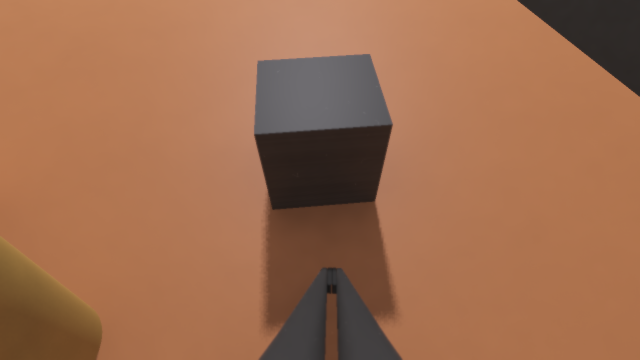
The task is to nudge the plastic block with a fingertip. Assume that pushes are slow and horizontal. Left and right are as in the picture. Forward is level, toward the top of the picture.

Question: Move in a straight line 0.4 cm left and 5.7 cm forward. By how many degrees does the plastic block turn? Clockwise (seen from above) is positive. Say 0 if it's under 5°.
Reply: 0

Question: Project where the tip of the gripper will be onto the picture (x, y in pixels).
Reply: [322, 174]

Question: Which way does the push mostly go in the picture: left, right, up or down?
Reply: up

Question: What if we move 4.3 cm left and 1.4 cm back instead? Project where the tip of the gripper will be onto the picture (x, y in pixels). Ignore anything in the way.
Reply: [234, 303]

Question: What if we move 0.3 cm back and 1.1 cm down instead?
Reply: [331, 285]

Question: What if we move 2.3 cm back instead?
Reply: [333, 324]
